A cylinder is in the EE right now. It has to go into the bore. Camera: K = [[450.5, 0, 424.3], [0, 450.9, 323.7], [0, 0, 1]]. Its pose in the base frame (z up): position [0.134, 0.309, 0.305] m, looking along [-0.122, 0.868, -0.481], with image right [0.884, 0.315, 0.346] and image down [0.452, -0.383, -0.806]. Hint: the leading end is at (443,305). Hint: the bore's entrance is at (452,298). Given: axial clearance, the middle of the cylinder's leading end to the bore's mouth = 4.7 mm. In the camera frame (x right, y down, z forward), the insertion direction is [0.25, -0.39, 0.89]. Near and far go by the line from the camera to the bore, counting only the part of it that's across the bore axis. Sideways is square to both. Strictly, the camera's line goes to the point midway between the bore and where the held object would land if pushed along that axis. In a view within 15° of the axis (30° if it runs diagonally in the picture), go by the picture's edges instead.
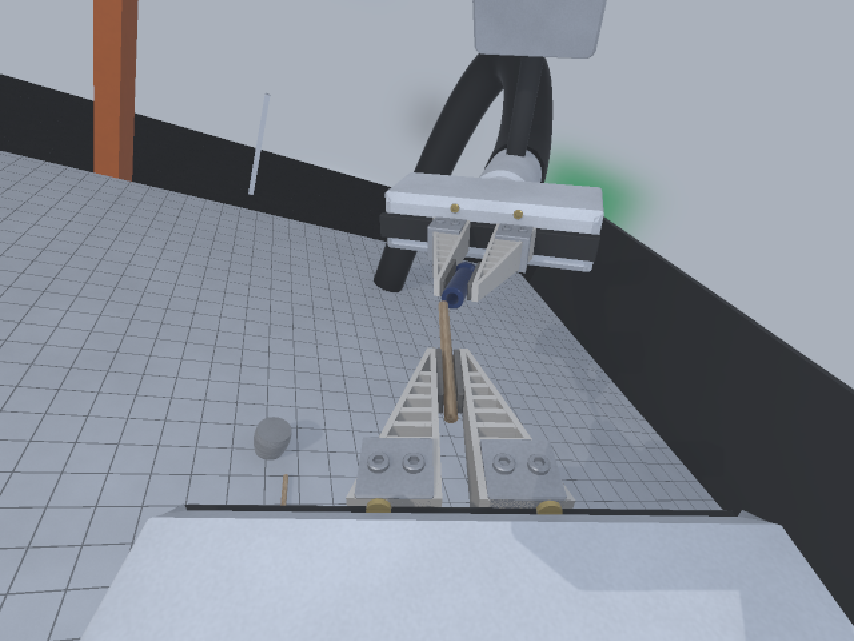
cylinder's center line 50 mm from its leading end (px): (449,387)
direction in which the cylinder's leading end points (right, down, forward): [0.00, -0.55, 0.84]
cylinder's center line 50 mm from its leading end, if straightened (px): (408,362)
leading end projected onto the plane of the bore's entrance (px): (445,301)
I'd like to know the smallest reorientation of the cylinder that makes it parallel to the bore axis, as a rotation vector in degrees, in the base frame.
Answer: [-4, -1, -17]
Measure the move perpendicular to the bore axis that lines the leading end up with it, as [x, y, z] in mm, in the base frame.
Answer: [2.1, 0.2, 2.1]
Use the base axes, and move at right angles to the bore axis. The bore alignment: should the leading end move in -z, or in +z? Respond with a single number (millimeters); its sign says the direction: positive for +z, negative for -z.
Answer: 2
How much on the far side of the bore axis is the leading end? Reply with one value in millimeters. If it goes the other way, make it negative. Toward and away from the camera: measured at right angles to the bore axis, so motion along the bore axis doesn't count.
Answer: 2
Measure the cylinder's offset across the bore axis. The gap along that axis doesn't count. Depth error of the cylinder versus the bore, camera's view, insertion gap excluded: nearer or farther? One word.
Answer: farther
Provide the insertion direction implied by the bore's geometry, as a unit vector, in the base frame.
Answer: [-0.06, 1.00, -0.03]
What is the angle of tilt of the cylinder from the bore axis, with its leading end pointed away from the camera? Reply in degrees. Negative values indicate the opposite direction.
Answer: -2.4
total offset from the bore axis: 3 mm
